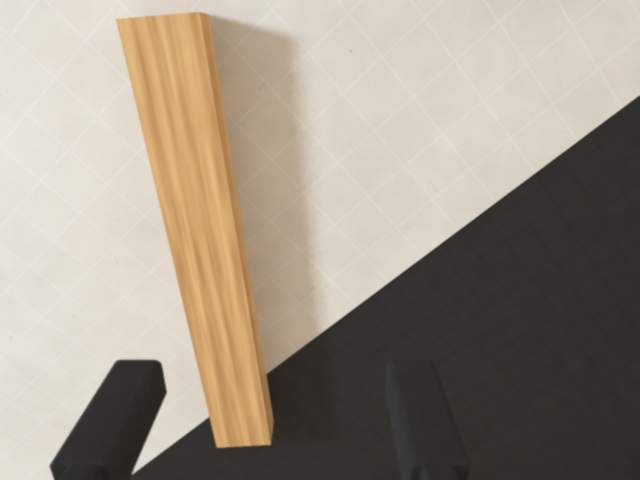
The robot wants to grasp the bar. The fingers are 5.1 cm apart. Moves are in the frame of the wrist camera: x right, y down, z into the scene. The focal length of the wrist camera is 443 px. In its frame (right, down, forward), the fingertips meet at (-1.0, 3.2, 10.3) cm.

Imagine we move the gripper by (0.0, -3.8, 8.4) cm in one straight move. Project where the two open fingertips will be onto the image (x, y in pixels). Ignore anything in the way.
(234, 226) and (355, 226)

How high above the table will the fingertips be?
0.8 cm

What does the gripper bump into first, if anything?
The bar
